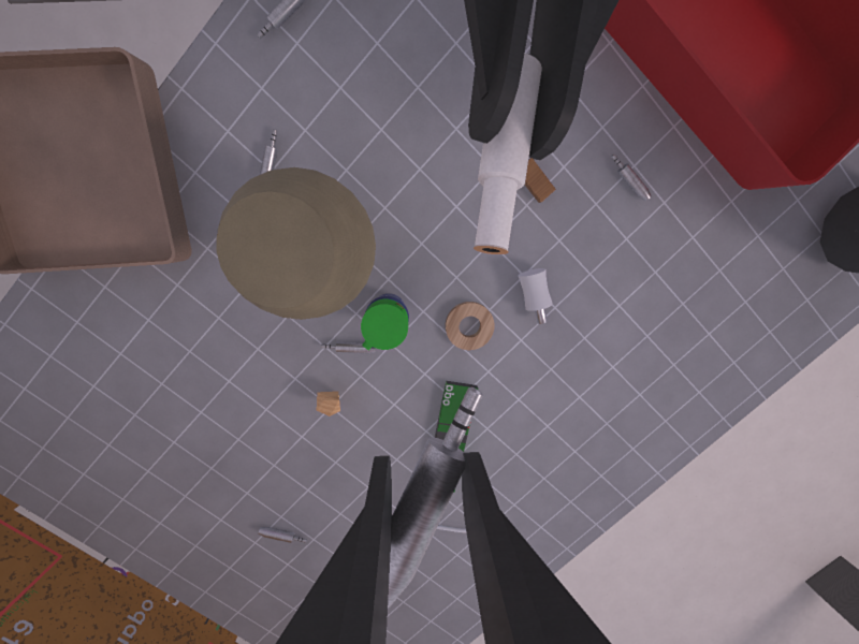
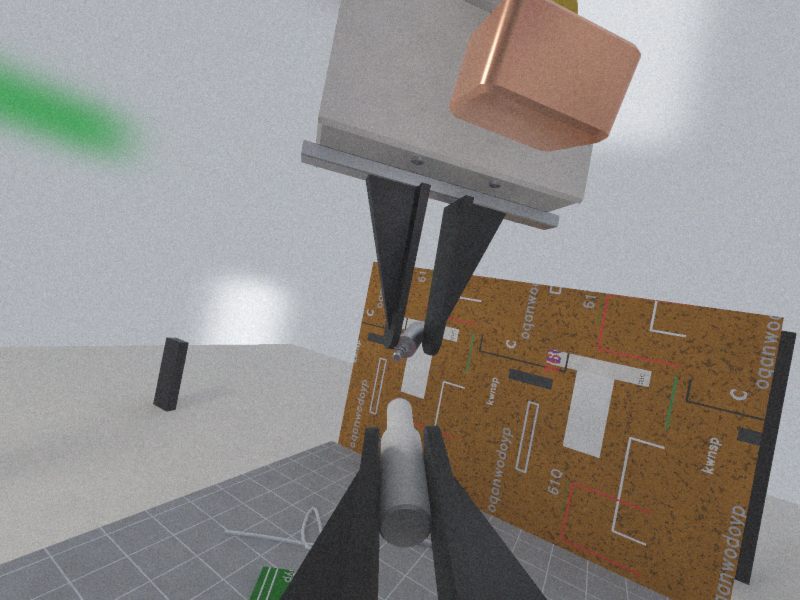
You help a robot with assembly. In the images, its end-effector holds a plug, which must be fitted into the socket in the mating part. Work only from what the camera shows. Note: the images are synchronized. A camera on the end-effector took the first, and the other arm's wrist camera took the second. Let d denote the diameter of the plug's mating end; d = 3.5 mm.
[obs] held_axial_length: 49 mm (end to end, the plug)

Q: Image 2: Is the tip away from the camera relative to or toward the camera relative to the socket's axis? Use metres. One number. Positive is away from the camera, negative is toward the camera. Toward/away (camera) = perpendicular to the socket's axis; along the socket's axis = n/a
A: -0.003
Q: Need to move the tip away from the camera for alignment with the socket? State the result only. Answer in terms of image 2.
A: Yes
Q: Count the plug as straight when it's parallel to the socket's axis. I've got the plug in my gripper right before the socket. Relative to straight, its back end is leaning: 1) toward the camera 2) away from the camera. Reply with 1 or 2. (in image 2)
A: 2
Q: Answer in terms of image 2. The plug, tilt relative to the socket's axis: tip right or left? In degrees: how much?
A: 16° left
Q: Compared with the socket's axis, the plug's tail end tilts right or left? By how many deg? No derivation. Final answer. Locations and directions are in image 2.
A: 16° right
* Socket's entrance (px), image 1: (490, 250)
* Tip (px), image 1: (476, 389)
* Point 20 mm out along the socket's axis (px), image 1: (477, 339)
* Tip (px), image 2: (396, 357)
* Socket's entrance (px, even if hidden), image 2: (399, 408)
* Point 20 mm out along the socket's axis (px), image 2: (397, 377)
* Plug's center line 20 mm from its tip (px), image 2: (408, 343)
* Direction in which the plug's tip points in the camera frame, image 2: [-0.24, 0.16, -0.96]
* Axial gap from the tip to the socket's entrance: 0.031 m
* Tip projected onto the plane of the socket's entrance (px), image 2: (398, 400)
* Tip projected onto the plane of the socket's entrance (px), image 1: (497, 248)
